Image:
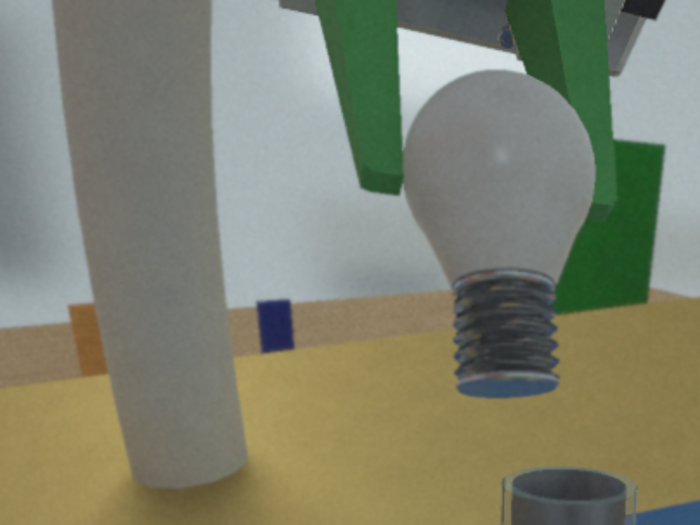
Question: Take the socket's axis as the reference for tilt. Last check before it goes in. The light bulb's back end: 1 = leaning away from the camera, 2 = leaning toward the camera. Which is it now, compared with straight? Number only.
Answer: 1
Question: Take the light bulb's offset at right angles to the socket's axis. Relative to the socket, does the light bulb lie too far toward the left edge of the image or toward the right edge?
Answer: It lies too far toward the left edge.
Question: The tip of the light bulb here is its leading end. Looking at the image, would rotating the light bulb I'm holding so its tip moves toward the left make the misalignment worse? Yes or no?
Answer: No
